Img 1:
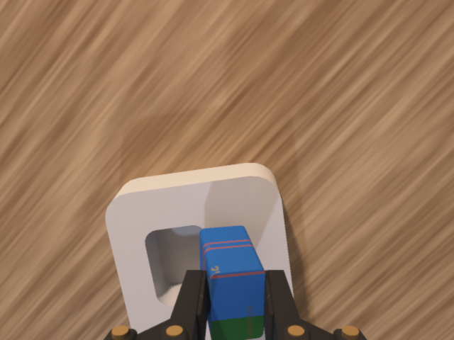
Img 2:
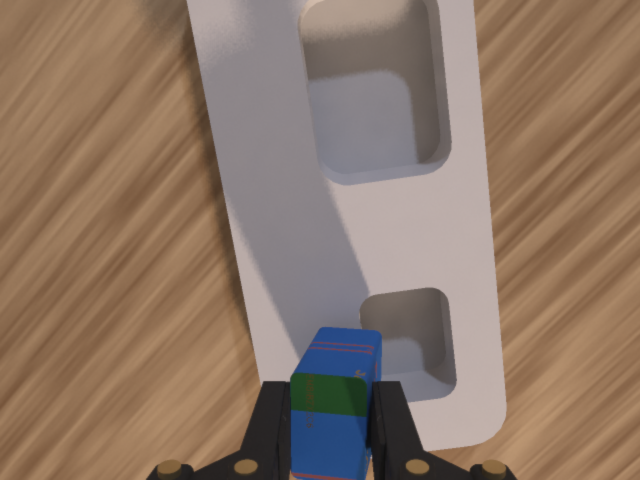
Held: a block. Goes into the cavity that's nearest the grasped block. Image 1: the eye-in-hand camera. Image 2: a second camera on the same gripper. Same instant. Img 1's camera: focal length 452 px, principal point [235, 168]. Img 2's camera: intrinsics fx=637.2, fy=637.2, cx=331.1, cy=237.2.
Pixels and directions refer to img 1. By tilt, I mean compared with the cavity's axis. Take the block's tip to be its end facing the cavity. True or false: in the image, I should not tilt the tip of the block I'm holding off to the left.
True

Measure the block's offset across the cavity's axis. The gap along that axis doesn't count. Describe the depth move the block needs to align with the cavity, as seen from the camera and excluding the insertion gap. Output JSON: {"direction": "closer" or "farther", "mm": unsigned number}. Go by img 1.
{"direction": "farther", "mm": 9.4}

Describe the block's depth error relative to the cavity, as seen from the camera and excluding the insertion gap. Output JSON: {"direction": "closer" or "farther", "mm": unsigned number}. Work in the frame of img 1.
{"direction": "closer", "mm": 9.4}

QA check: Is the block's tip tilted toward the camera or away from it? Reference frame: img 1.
The tip is tilted 2° toward the camera.

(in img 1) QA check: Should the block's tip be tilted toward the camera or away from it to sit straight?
The tip should be tilted 2° away from the camera.

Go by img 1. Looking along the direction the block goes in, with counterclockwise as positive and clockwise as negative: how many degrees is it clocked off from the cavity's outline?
-8°

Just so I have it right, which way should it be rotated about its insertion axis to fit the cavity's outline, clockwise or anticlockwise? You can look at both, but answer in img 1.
Anticlockwise

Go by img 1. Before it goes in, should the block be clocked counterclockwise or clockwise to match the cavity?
counterclockwise

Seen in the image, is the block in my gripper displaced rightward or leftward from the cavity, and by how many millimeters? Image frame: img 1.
Rightward, 17.1 mm

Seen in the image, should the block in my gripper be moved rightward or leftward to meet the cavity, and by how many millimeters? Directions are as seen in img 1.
Leftward, 17.1 mm

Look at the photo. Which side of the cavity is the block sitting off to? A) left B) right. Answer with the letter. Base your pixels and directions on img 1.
B
